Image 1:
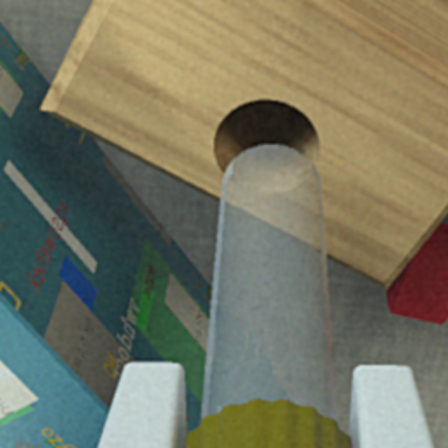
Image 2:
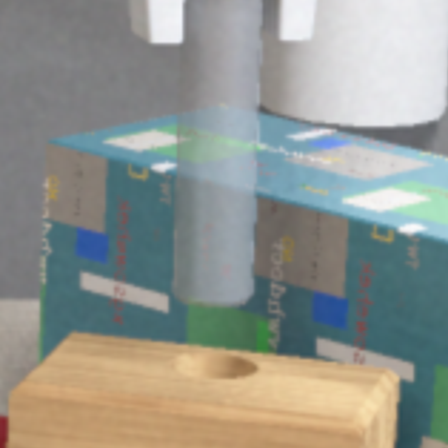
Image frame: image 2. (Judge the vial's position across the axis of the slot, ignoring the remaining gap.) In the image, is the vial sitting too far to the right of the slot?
No
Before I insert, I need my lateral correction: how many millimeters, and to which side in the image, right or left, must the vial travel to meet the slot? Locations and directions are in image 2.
0.9 mm, right
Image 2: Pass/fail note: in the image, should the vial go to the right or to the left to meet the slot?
To the right
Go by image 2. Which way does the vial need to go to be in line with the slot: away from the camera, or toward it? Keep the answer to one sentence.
It needs to go away from the camera.
